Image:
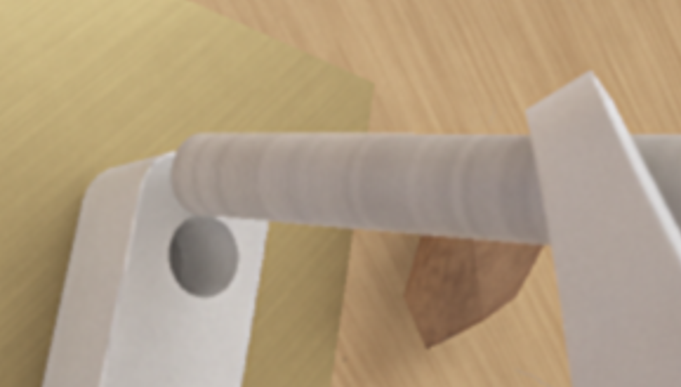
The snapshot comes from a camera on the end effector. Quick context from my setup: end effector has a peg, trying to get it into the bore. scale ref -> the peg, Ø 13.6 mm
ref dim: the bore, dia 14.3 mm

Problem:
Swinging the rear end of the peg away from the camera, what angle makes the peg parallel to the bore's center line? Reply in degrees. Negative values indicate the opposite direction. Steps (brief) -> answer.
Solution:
Leading end at [198, 174]
50 mm back along its center line: [442, 184]
If it were straight, that would be at [404, 127]
The difference has a component of 33.0 px away from the camera
At about 5.44 px/mm, that's 33.0 / 5.44 = 6.1 mm
Its rear end leans asin(6.1 / 50) = 7° that way, so its leading end points toward the camera
So: -7
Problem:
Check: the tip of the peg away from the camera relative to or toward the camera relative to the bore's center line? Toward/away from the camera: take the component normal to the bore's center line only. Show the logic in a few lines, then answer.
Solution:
Leading end at [198, 174], bore at [204, 256]
Gap along the axis ≈ 5.8 mm
Pushed straight in, it lands at [179, 178]
Its miss has a component of 11.8 px toward the camera
Scale that way ≈ 4.97 px/mm
Offset = 11.8 / 4.97 = 2.4 mm
So: toward
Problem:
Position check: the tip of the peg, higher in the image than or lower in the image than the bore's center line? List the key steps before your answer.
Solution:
Leading end at [198, 174], bore at [204, 256]
Gap along the axis ≈ 5.8 mm
Pushed straight in, it lands at [179, 178]
Its miss has a component of 80.9 px up in the image
Scale that way ≈ 5.88 px/mm
Offset = 80.9 / 5.88 = 13.8 mm
So: higher
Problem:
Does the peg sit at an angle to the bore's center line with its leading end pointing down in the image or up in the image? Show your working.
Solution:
Leading end at [198, 174]
50 mm back along its center line: [442, 184]
If it were straight, that would be at [404, 127]
The difference has a component of 62.5 px down in the image
At about 7.63 px/mm, that's 62.5 / 7.63 = 8.2 mm
Its rear end leans asin(8.2 / 50) = 9° that way, so its leading end points up in the image
So: up
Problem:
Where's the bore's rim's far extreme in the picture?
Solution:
[238, 249]
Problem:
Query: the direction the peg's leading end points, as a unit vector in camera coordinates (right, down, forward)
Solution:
[-0.71, -0.02, 0.71]
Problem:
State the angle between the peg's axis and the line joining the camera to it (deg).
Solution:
40 degrees
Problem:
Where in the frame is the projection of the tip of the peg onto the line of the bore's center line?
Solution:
[223, 254]
